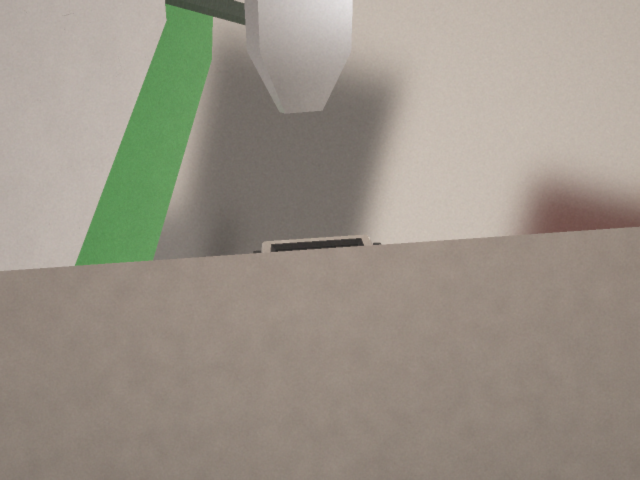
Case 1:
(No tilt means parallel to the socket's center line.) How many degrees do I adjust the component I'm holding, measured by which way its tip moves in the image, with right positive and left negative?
2°
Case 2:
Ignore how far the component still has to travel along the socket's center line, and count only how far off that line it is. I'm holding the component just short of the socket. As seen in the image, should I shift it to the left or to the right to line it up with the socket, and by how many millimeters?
To the right, 2.0 mm
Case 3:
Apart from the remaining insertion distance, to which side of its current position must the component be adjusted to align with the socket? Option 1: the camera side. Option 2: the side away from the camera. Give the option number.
2
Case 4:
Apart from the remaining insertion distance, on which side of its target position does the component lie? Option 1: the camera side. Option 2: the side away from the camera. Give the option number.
1
